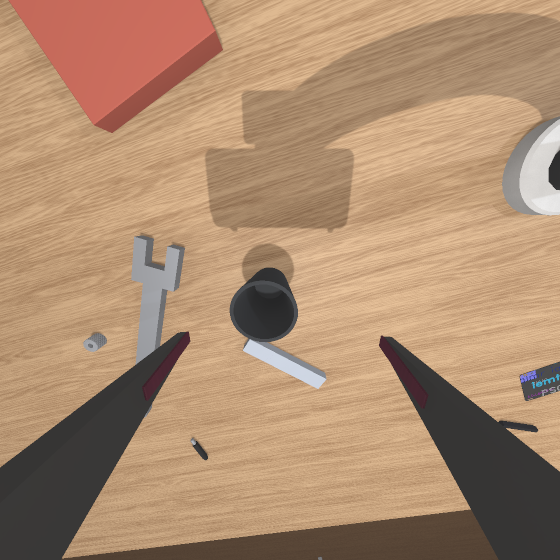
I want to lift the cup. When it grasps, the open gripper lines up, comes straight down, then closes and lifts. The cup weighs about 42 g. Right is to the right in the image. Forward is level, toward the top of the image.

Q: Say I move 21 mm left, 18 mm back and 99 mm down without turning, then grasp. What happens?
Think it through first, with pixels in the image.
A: Open fingertips: [214, 294] and [311, 295]
Their height above the table: 55 mm
Way in: clear.
The fingers overlap it by 22 mm from their tips.
Width at the pads: 58 mm
Once gripped, the pads press on it about 10° from head-on.
Weight: about 42 g
Center of mass: [267, 295], 9 mm horizontally from the middle of where it's gripped
The pads can hold that.
Answer: It's held firmly, and lifts cleanly.

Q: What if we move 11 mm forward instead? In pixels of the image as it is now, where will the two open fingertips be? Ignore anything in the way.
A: [186, 317] and [383, 321]

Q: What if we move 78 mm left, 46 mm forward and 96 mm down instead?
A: [143, 227] and [251, 229]

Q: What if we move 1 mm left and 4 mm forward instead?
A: [186, 329] and [378, 333]

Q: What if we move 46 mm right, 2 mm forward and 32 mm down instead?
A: [280, 306] and [430, 309]

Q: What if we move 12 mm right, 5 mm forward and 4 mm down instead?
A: [215, 323] and [401, 327]

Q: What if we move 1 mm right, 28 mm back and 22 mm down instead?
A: [212, 353] and [360, 357]

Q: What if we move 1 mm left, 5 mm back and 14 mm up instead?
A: [175, 363] and [387, 369]

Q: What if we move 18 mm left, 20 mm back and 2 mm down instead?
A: [164, 364] and [339, 369]
